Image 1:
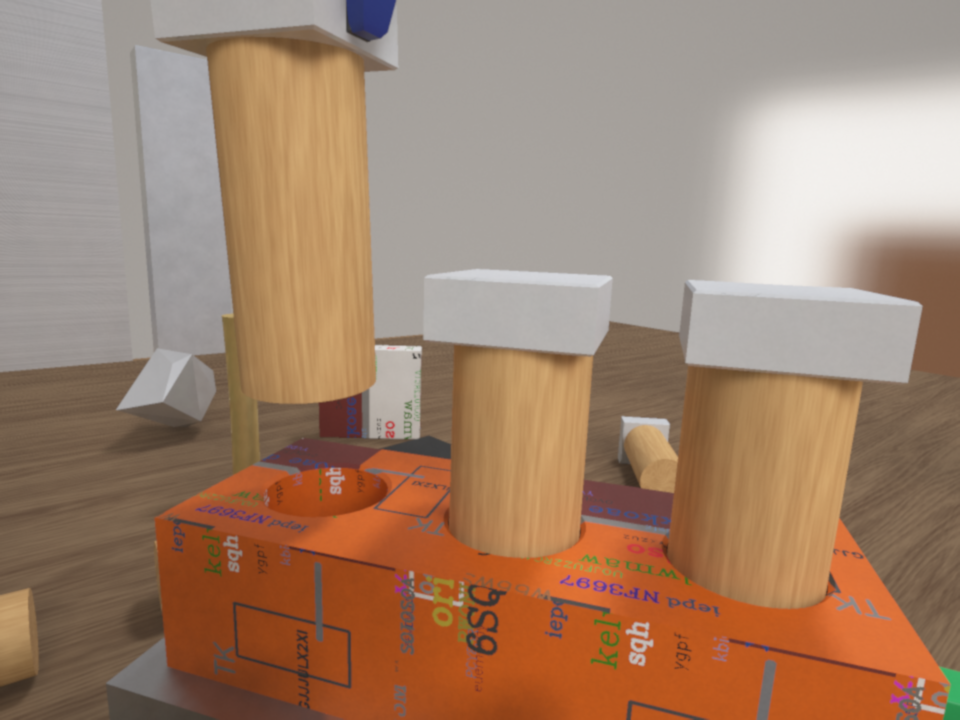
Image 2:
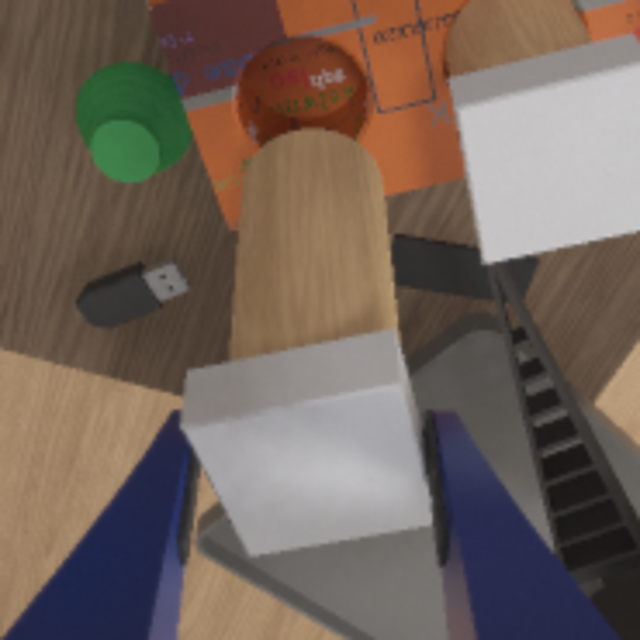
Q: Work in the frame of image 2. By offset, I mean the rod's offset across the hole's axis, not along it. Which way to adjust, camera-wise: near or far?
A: Near.
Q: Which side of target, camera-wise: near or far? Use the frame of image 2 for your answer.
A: Far.
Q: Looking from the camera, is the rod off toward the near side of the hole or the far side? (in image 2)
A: Far side
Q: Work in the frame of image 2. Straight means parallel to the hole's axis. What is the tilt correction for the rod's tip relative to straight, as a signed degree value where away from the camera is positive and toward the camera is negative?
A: +4°
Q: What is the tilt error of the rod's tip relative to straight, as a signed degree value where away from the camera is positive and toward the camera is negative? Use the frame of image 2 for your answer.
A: -4°
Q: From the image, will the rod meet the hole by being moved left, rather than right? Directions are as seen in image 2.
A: Yes
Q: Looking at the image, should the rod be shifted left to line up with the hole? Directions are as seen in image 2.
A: Yes
